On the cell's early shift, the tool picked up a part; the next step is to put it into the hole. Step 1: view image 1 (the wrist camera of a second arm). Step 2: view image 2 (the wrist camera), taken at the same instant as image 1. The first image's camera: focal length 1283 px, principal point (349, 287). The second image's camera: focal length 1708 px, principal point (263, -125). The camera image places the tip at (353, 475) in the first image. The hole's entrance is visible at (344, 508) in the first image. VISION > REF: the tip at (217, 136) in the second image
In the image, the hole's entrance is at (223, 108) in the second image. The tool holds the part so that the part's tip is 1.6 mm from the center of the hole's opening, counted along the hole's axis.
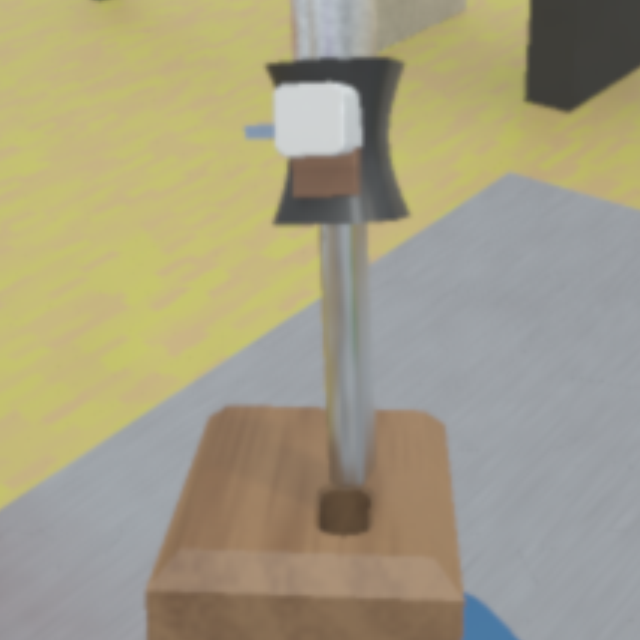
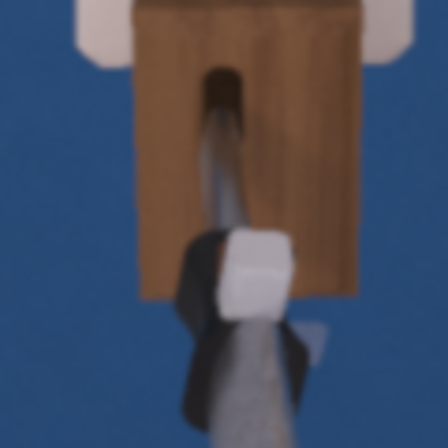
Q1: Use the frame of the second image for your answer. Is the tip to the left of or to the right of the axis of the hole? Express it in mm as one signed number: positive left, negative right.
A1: +0.5

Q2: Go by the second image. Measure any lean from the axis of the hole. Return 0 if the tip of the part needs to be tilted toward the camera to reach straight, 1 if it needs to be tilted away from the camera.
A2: 1

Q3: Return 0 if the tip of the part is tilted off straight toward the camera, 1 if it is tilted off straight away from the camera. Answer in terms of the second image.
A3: 0

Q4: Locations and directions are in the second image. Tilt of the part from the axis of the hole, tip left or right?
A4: Left
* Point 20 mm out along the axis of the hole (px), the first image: (350, 223)
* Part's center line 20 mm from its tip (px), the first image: (341, 187)
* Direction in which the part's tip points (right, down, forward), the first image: [0.04, 0.99, 0.10]
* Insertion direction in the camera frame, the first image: [-0.02, 0.96, 0.28]
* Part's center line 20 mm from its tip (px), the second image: (236, 302)
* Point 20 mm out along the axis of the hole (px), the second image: (224, 232)
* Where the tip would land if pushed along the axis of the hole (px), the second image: (217, 128)
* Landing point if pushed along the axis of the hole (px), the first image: (353, 496)

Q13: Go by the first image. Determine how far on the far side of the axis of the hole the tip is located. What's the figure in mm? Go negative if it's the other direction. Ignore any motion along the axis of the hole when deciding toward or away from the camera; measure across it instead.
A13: +1.9

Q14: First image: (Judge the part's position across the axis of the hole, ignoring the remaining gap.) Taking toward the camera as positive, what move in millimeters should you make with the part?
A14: 1.9 mm
